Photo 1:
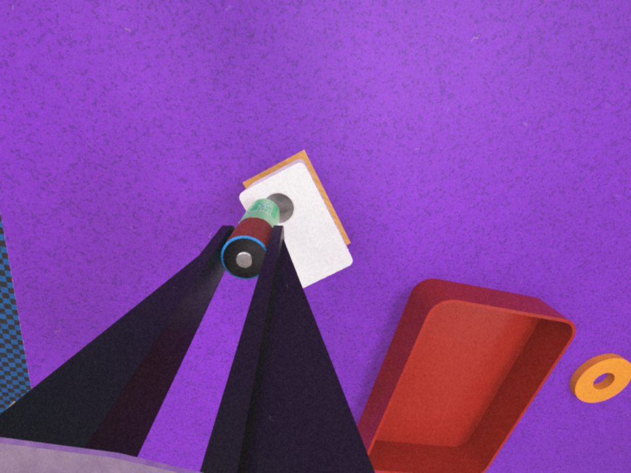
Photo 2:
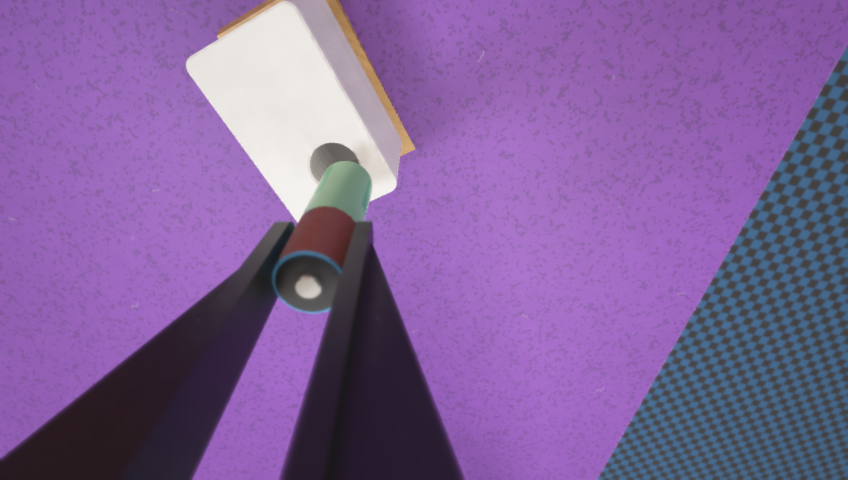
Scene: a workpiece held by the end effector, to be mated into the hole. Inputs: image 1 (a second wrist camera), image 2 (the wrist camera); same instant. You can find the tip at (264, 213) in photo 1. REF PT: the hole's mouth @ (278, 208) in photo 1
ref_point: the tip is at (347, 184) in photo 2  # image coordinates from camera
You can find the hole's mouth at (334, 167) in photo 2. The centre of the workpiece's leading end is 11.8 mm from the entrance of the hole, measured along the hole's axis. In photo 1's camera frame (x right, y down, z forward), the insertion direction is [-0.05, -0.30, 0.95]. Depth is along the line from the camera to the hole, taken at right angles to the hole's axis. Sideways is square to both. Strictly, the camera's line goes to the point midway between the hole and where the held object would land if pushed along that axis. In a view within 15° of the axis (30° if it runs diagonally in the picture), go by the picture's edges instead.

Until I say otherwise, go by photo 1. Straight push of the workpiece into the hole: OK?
No. Tilt the workpiece's tail end 2° up in the image, pivoting on its tip. Move the workpiece 5.6 mm right. Then slide it straight in.
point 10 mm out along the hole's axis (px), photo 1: (276, 213)
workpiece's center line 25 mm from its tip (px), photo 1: (256, 231)
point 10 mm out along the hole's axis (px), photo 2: (328, 180)
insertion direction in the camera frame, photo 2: [0.00, -0.52, 0.85]
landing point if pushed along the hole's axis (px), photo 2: (353, 168)
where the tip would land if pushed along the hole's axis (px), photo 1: (266, 208)
